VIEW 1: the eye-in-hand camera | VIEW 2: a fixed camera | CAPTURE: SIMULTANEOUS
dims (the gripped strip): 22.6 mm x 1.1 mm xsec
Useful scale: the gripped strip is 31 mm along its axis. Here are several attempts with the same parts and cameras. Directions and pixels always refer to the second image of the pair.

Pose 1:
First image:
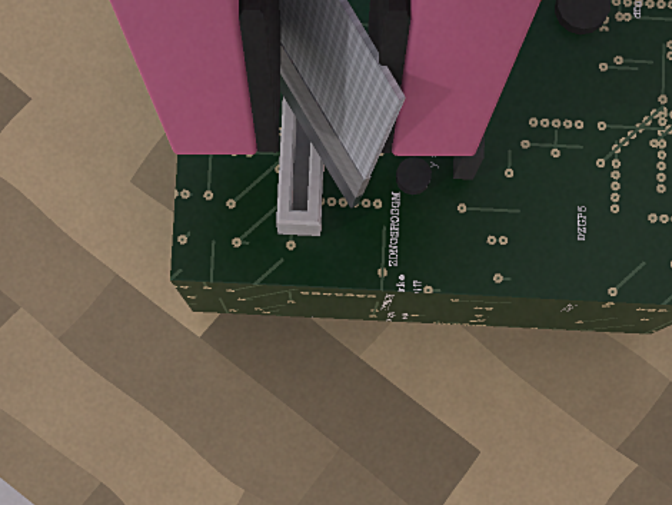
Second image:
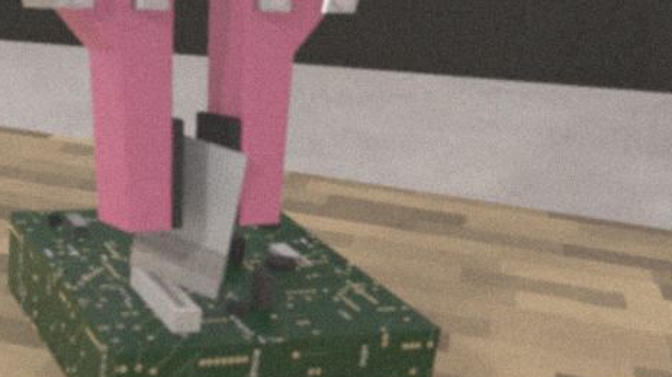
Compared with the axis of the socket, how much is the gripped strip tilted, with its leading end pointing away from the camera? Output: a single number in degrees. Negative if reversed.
-2
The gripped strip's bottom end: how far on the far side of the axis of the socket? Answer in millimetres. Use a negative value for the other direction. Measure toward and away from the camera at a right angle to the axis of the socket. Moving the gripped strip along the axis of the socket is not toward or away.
-1.4
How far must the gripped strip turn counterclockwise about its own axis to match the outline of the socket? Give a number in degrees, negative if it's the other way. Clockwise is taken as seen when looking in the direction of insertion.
-34
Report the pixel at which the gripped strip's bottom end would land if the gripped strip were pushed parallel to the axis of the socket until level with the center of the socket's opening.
(172, 288)
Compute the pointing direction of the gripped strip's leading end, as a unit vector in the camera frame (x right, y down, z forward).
[-0.18, 0.91, 0.38]

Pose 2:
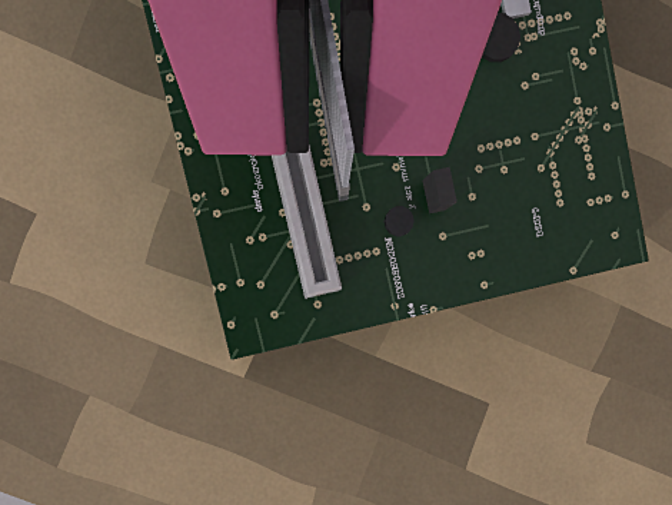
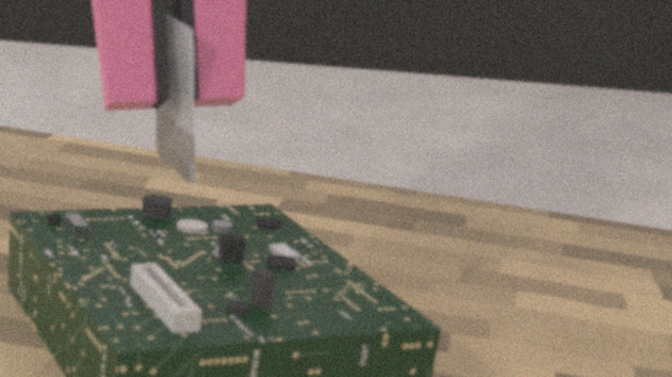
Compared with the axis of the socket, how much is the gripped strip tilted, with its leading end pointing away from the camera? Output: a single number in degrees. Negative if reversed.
2
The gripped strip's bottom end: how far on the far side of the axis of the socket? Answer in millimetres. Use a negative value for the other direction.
8.3
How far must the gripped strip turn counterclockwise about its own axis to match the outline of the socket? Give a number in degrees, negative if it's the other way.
3
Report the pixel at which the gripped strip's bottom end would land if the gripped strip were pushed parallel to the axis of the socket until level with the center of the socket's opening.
(165, 271)
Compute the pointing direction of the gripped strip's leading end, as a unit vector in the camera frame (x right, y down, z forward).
[0.01, 0.89, 0.45]
